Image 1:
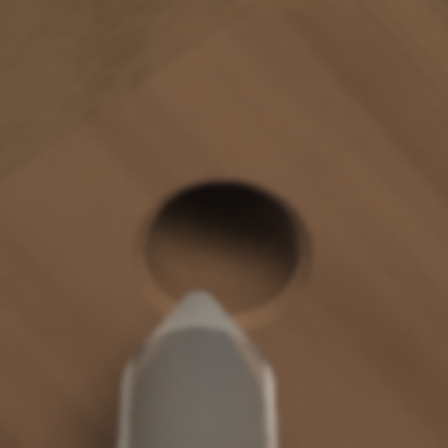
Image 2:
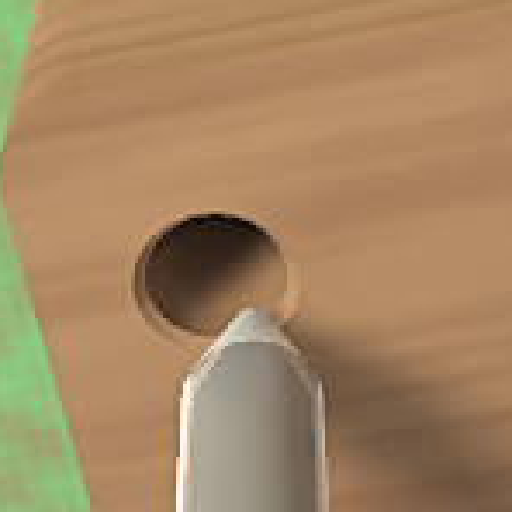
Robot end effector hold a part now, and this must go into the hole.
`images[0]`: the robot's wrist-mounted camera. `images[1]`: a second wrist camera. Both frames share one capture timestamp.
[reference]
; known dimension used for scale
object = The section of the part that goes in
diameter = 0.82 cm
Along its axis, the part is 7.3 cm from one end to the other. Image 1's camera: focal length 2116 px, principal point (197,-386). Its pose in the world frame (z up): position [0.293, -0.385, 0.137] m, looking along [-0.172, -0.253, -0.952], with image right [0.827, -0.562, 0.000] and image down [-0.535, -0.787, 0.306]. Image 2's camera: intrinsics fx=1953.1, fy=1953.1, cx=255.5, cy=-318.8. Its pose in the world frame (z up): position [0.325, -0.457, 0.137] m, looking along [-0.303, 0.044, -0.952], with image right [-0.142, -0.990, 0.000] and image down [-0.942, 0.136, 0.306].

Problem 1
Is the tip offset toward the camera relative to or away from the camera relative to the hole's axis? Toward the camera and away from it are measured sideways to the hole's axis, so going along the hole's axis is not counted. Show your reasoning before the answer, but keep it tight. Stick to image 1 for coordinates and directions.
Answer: Image 1: tip at (197,306), hole at (222,256)
Image 2: tip at (252,322), hole at (216,283)
Let g be the gap along the axis, d the offset away from image 1's camera, and s the offset to the right in image 1
s ≈ -1.4 mm
In image 1 it looks 2.7 mm out along the axis: 0.57 g + 0.82 d + 0.01 s = 2.7
In image 2 it looks 2.3 mm across the axis (right is positive): 0.92 d + 0.4 s = 2.3
Solving: g = 0.3 mm, d = 3.1 mm
So: Away

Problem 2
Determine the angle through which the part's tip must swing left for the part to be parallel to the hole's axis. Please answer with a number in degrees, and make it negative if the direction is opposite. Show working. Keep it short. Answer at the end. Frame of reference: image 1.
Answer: Tip at (197,306)
10 mm back along its center line: (197,424)
If it were straight, that would be at (197,424)
The difference has a component of 0.0 px right
At about 19.07 px/mm, that's 0.0 / 19.07 = 0.0 mm
Its back end leans asin(0.0 / 10) = 0° that way
So: 0

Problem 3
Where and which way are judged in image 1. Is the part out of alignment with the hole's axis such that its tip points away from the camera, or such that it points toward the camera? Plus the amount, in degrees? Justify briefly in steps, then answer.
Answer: If it were straight, the part would be seen about 36° from end-on
It's seen about 36° from end-on
Its back end leans 36 - 36 = 0°
So: 0°

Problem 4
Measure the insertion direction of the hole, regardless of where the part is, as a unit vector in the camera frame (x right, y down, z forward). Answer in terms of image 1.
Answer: [0.00, -0.31, 0.95]

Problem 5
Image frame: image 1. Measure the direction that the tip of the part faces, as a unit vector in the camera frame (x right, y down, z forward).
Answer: [0.00, -0.31, 0.95]

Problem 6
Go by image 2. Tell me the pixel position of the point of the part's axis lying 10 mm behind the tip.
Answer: (252,431)

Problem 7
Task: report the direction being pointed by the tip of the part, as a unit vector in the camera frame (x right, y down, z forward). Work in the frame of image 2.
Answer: [0.00, -0.31, 0.95]

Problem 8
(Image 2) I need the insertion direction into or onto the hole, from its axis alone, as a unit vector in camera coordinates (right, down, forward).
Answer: [0.00, -0.31, 0.95]

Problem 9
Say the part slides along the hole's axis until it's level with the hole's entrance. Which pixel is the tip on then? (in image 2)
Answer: (252,320)

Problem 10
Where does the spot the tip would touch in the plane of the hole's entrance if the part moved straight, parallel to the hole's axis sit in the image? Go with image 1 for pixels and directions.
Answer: (197,304)

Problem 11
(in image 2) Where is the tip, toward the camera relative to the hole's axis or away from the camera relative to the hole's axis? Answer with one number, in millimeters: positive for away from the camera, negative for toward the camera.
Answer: 2.6

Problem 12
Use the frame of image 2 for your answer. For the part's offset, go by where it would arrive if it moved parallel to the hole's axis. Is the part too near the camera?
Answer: No

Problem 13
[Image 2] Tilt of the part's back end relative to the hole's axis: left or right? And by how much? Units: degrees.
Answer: 0°
